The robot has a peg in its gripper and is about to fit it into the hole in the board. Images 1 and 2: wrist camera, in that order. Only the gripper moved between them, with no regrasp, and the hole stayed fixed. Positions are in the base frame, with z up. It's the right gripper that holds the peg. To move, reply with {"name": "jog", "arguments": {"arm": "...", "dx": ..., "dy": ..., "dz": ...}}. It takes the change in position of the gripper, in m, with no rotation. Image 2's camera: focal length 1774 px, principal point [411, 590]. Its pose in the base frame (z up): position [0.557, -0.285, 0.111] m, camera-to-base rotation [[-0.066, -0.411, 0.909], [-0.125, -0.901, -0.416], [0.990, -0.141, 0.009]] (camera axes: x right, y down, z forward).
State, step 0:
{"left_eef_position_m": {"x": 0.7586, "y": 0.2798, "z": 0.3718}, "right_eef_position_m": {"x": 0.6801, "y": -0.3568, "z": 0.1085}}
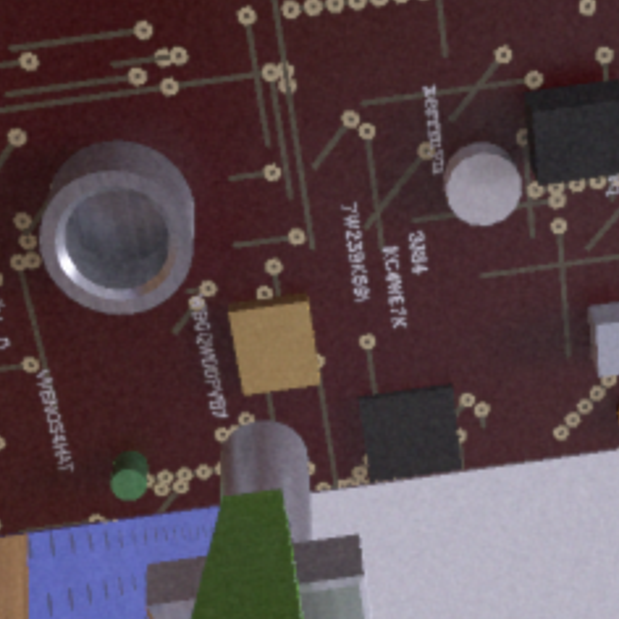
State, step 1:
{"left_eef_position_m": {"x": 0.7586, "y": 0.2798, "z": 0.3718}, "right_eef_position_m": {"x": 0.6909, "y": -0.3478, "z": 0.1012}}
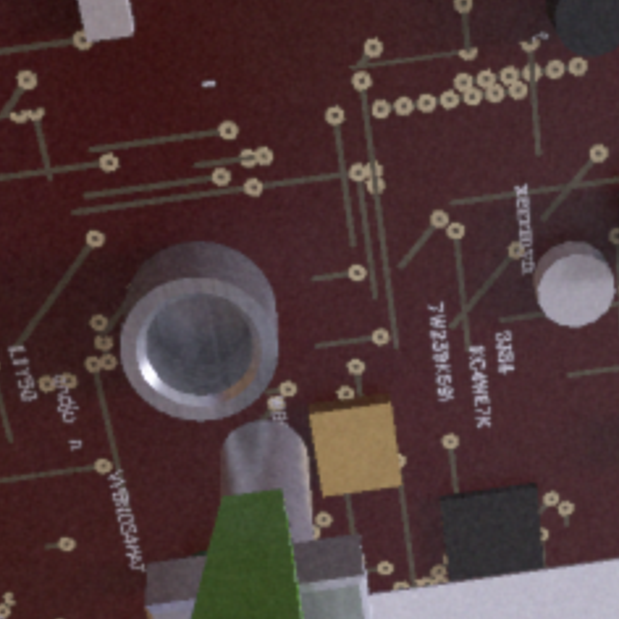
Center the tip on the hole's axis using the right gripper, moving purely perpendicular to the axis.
{"name": "jog", "arguments": {"arm": "right", "dx": -0.0013, "dy": 0.0086, "dz": -0.0048}}
